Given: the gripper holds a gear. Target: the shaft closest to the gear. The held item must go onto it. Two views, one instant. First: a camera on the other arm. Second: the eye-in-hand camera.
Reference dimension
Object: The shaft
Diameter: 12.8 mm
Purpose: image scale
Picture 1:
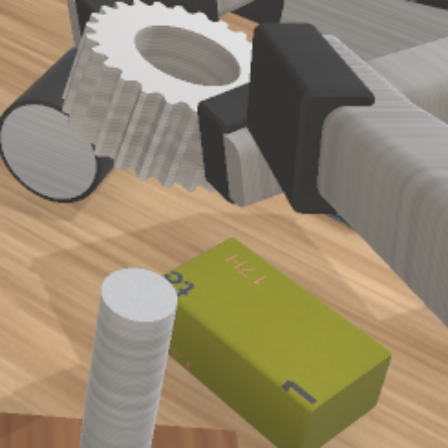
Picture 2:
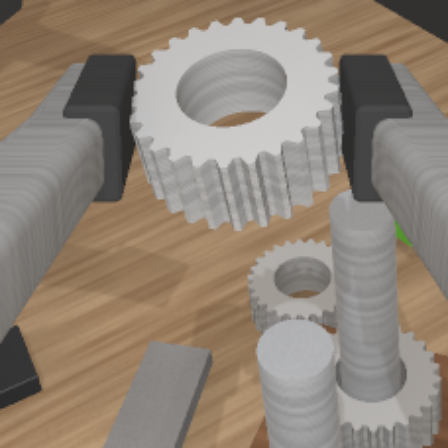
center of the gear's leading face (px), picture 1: (159, 127)
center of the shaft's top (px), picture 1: (139, 294)
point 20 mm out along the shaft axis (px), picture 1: (154, 201)
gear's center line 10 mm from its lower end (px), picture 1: (181, 71)
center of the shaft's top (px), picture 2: (294, 348)
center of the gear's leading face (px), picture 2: (244, 148)
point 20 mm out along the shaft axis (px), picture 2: (284, 258)
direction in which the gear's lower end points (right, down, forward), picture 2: [0.15, 0.75, 0.64]
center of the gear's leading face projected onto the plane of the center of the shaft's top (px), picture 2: (268, 331)
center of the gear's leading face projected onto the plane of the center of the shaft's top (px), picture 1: (129, 317)

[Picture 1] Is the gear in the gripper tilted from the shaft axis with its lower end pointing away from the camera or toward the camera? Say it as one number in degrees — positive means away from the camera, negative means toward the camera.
-3.7

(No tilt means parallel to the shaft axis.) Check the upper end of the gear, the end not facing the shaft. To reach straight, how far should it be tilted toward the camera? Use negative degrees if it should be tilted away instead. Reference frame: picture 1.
3.7°

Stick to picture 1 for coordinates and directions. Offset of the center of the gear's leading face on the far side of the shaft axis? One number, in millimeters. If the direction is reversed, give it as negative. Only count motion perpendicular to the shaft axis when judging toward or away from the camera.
-5.9

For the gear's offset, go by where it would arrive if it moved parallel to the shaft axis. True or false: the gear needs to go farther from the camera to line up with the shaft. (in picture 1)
True
